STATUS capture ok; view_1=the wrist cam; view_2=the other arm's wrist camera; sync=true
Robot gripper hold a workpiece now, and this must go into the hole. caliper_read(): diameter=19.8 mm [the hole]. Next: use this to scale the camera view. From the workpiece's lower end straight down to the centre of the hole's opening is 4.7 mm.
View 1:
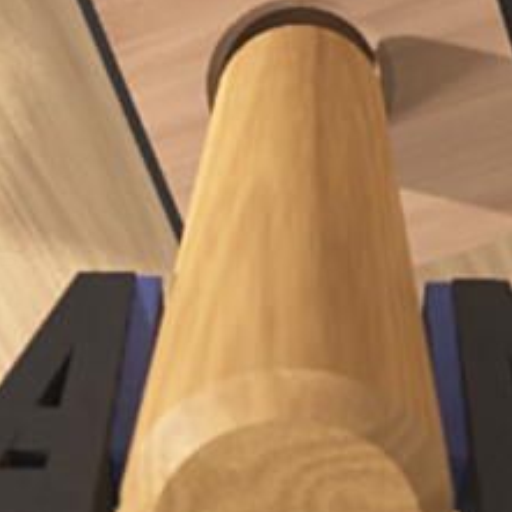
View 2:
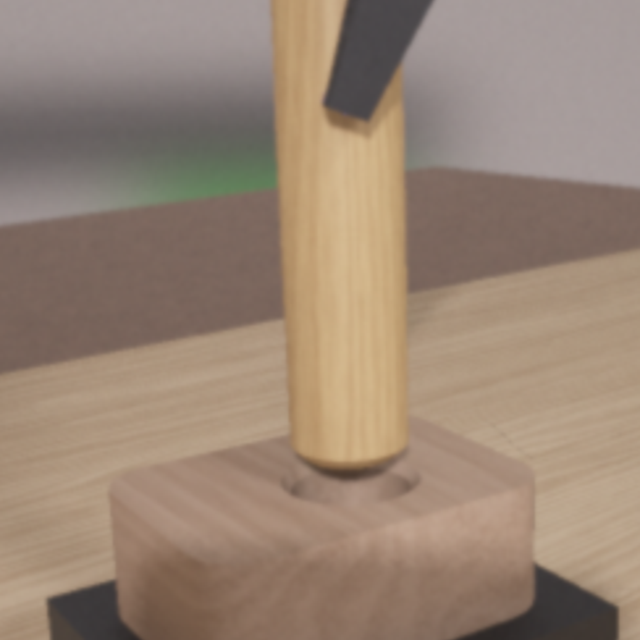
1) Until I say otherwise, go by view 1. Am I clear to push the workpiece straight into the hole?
Yes. It's lined up and straight, so slide it straight in.
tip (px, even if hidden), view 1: [300, 99]
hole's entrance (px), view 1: [300, 88]
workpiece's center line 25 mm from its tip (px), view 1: [298, 176]
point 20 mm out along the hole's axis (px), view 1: [299, 143]
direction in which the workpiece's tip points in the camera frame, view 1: [-0.03, -0.30, 0.95]
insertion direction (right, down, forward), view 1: [-0.03, -0.30, 0.95]
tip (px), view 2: [350, 451]
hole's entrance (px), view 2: [350, 478]
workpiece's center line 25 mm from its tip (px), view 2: [345, 303]
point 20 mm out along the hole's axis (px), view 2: [347, 362]
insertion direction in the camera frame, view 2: [0.02, 0.96, 0.27]
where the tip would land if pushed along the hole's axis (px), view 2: [350, 478]
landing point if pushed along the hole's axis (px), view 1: [300, 88]
